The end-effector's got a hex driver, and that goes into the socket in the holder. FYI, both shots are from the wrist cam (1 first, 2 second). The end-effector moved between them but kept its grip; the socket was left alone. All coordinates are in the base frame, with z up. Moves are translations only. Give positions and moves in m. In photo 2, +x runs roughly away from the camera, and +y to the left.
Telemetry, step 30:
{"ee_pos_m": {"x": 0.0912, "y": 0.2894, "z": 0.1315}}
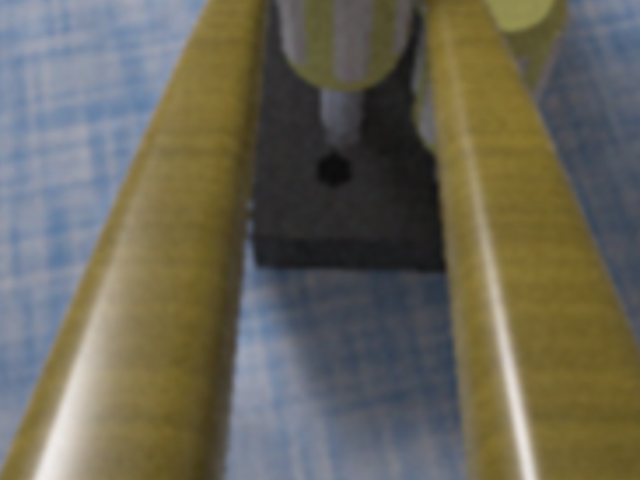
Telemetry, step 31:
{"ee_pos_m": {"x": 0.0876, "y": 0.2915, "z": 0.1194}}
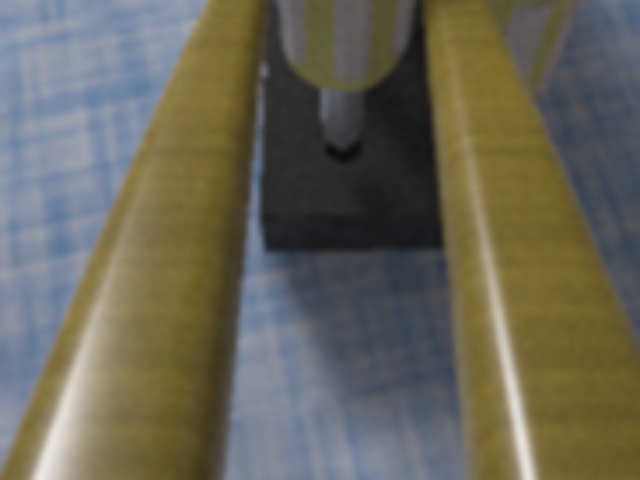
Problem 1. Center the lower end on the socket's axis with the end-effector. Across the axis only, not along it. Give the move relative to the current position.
{"x": -0.0004, "y": -0.0006, "z": 0.0000}
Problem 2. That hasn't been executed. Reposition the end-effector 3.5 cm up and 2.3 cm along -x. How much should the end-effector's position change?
{"x": -0.0230, "y": 0.0000, "z": 0.0350}
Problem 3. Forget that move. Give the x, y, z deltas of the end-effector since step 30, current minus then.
{"x": -0.0036, "y": 0.0021, "z": -0.0121}
